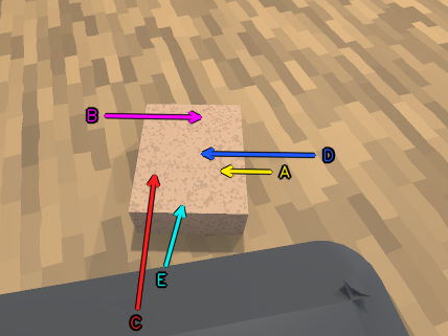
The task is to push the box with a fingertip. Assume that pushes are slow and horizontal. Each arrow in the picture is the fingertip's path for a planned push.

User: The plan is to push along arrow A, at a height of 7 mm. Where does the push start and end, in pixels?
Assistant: From [270, 171] to [222, 171]

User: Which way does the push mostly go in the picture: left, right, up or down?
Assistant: left

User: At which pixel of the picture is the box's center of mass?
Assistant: [191, 165]

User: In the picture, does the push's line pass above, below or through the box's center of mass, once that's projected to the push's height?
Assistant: Through it

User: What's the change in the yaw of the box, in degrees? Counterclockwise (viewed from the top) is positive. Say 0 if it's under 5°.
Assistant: 0
